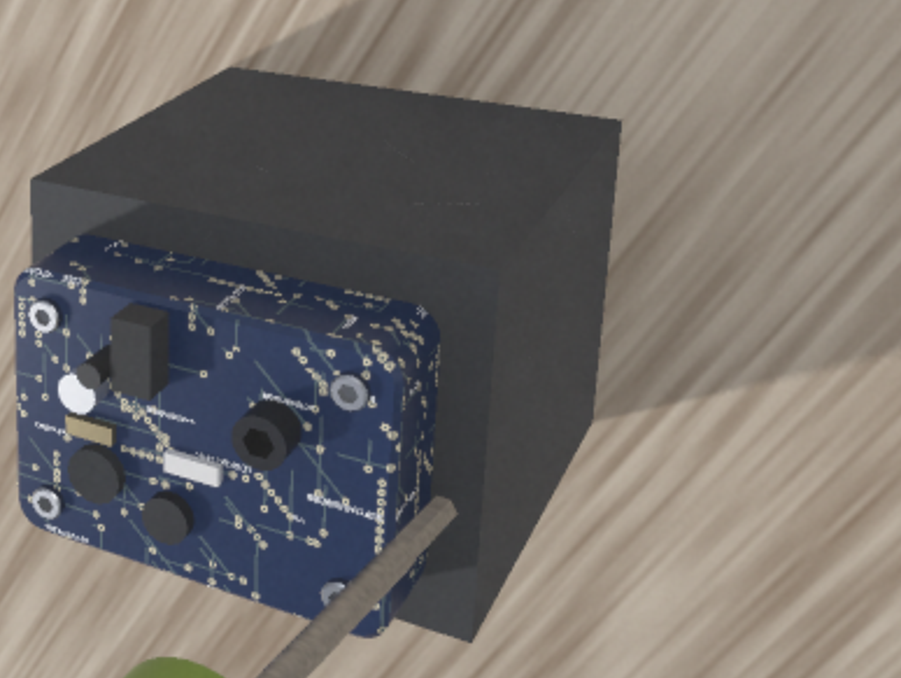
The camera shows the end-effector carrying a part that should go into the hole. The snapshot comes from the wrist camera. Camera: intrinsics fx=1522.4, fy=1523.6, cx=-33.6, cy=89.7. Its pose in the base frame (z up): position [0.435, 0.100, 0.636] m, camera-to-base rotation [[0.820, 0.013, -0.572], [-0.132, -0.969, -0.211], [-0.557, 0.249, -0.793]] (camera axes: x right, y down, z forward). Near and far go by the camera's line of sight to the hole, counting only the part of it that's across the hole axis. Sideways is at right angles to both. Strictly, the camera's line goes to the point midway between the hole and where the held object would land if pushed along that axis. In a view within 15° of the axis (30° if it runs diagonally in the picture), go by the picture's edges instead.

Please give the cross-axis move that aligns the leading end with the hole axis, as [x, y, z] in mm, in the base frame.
[-22.6, 1.2, 0.0]
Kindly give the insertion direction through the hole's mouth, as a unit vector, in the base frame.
[0.00, 0.00, -1.00]
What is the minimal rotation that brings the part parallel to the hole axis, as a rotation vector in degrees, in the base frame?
[-1, 7, 0]
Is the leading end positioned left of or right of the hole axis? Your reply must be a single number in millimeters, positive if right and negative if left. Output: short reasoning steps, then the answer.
Leading end at [443, 508], hole at [258, 443]
Gap along the axis ≈ 5.1 mm
Pushed straight in, it lands at [458, 485]
Its miss has a component of 182.5 px right
Scale that way ≈ 9.69 px/mm
Offset = 182.5 / 9.69 = 18.8 mm
Answer: +18.8
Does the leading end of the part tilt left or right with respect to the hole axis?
Right
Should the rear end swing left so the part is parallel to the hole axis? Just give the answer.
No
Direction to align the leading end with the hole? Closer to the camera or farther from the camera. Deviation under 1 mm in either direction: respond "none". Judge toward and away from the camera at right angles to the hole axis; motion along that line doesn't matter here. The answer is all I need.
Farther
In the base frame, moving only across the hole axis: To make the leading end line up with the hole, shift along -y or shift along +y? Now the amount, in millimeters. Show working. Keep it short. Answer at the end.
Move right ≈ -18.8 mm, along [0.80, -0.60, 0.00]
Move farther from the camera ≈ 12.5 mm, along [-0.60, -0.80, 0.00]
y: -18.8 × -0.6 + 12.5 × -0.8 = 1.3 mm
Answer: +y, 1.3 mm
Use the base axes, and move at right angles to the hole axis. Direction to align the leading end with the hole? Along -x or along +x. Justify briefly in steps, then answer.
Move right ≈ -18.8 mm, along [0.80, -0.60, 0.00]
Move farther from the camera ≈ 12.5 mm, along [-0.60, -0.80, 0.00]
x: -18.8 × 0.8 + 12.5 × -0.6 = -22.5 mm
Answer: -x
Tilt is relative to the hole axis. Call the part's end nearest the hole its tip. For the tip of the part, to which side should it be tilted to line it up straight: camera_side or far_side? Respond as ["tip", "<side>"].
["tip", "far_side"]
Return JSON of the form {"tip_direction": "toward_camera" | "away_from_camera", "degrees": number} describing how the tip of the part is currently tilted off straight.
{"tip_direction": "toward_camera", "degrees": 5}
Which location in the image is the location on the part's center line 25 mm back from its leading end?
[325, 632]
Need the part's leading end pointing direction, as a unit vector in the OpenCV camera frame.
[0.65, -0.25, 0.71]
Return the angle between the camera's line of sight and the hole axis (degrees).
36 deg
